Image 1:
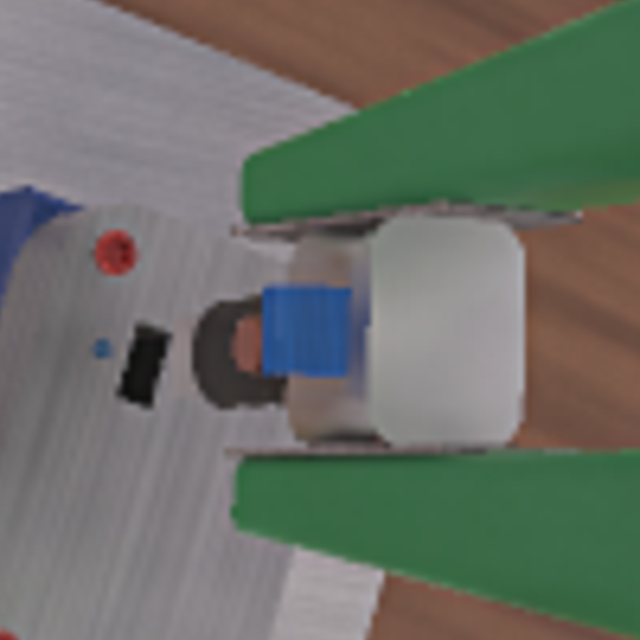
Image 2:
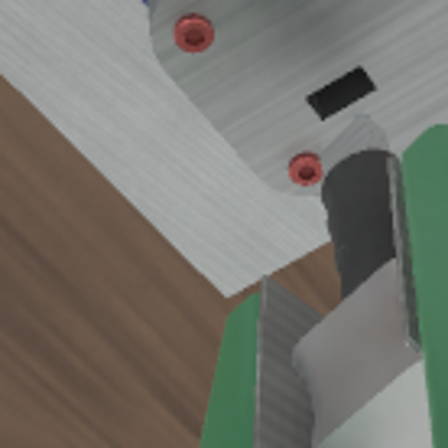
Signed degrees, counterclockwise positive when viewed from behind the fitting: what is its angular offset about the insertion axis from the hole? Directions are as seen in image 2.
+16
